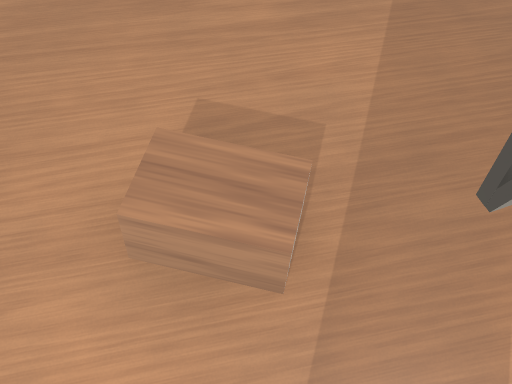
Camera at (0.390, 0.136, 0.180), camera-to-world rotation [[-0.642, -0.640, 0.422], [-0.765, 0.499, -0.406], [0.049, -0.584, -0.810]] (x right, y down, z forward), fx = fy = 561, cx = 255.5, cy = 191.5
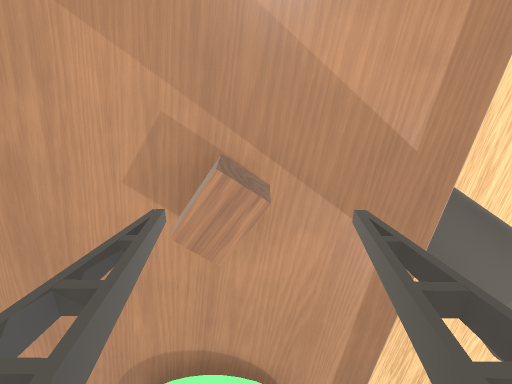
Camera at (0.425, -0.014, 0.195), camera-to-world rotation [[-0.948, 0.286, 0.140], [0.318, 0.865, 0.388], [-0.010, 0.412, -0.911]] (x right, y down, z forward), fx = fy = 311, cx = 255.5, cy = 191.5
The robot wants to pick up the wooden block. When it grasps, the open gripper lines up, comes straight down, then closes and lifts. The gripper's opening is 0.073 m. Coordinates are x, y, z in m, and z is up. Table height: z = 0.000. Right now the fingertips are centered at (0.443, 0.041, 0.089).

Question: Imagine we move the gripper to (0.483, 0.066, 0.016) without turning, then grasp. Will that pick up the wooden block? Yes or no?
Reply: Yes
